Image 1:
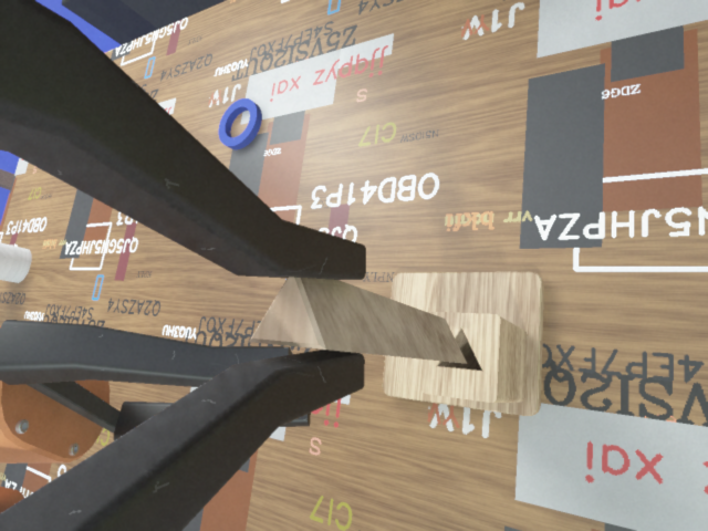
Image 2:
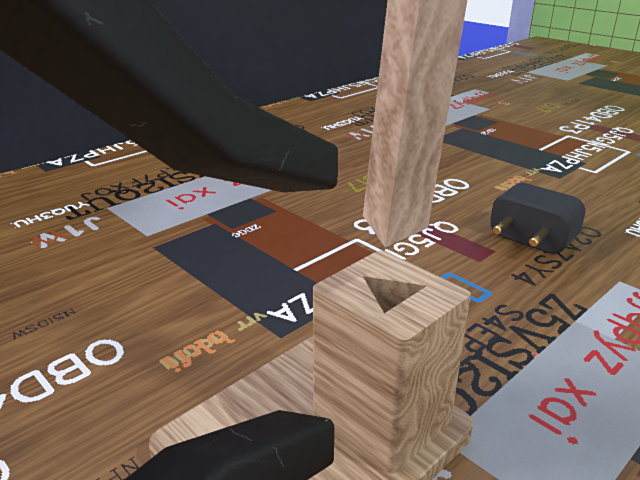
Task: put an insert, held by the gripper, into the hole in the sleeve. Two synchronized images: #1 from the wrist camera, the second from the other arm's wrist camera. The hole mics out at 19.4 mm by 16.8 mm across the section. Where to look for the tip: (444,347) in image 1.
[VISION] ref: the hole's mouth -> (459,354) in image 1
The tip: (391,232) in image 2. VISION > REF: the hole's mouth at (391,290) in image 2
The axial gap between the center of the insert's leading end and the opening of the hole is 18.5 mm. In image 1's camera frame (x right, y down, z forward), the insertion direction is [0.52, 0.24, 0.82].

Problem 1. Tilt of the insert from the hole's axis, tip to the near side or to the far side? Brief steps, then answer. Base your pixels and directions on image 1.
If it were straight, the insert would be seen about 21° from end-on
It's seen about 17° from end-on
Its rear end leans 21 - 17 = 4° to the near side, so its tip points to the far side
Answer: far side
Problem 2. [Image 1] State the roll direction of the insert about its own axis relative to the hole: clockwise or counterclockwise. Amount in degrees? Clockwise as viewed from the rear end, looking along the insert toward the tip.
0°
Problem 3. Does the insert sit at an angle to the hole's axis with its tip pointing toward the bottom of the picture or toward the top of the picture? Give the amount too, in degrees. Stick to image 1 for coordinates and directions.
1° up
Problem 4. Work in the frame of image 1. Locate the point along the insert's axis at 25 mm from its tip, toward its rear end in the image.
(421,342)
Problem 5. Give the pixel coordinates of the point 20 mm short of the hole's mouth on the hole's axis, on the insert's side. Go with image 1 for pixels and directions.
(442,350)
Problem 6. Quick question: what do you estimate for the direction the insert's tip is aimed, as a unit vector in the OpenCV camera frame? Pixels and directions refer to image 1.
[0.47, 0.21, 0.86]
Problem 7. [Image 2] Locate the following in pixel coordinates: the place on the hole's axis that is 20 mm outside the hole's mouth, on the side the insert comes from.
(395,229)
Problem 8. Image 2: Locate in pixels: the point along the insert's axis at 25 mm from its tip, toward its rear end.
(403,145)
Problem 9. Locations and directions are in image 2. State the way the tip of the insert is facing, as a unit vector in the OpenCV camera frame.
[-0.07, 0.88, 0.47]
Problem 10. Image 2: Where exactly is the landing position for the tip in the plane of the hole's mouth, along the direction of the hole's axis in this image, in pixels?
(387,288)
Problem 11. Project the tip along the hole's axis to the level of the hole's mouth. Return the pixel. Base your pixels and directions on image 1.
(460,351)
